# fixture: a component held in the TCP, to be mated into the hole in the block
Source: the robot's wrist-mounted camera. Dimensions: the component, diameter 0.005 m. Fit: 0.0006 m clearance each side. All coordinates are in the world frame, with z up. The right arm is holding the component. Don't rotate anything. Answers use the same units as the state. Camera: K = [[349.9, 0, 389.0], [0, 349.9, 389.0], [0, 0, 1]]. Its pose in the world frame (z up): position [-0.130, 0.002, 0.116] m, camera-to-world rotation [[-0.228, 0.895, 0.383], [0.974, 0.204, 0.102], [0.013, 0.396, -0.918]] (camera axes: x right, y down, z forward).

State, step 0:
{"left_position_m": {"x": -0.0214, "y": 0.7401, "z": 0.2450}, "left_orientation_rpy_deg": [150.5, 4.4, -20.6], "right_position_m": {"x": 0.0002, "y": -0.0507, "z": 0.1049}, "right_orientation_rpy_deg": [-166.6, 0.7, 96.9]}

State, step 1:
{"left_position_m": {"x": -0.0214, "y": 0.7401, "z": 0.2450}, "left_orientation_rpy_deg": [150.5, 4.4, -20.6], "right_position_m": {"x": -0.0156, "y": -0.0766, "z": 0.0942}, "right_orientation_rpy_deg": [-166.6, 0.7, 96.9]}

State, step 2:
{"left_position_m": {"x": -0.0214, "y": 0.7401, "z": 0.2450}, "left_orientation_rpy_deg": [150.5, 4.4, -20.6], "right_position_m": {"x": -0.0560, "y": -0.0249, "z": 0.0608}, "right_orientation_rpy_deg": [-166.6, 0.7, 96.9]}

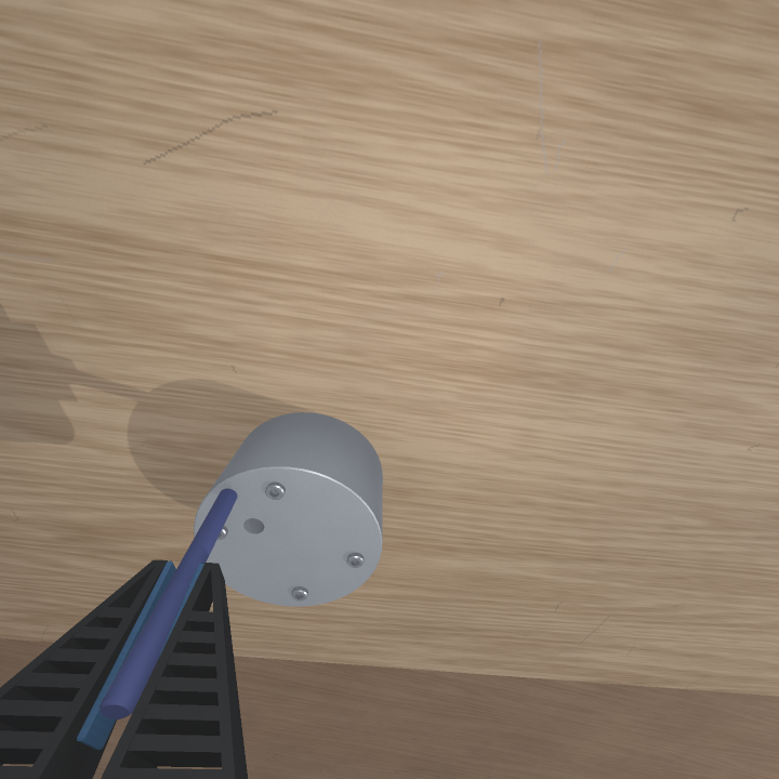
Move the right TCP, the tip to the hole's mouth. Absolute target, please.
{"x": -0.0439, "y": -0.0175, "z": 0.0593}

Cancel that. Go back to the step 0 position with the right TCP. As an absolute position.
{"x": 0.0002, "y": -0.0507, "z": 0.1049}
